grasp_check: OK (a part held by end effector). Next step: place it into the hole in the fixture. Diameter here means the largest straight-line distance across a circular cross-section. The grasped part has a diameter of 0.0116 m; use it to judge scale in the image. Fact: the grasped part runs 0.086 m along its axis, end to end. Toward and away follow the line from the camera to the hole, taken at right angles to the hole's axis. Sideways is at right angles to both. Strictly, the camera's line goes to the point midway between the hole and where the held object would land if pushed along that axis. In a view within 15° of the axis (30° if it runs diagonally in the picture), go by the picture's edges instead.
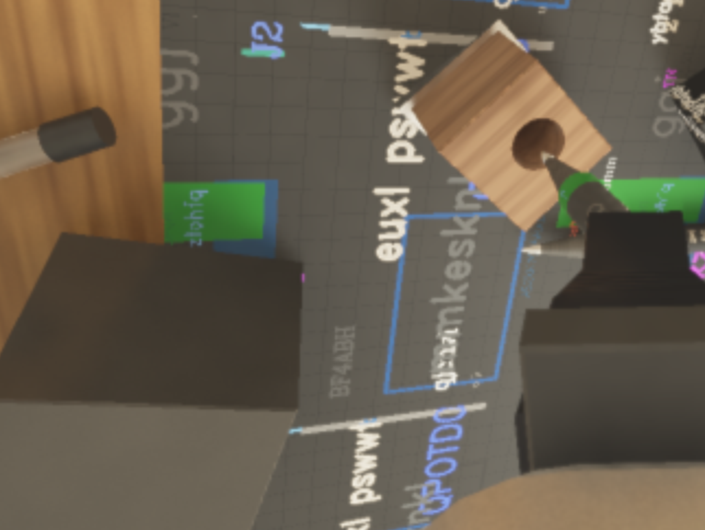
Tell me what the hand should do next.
It's lined up and straight, so slide it straight in.
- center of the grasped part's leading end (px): (542,153)
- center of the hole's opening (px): (538,144)
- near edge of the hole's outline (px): (521,126)
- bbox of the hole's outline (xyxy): [511, 117, 564, 170]
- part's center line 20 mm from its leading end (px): (570,183)
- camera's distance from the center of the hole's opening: 21.3 cm
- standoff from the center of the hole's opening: 5.0 mm
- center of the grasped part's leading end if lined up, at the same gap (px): (545,151)
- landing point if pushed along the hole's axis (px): (535,146)
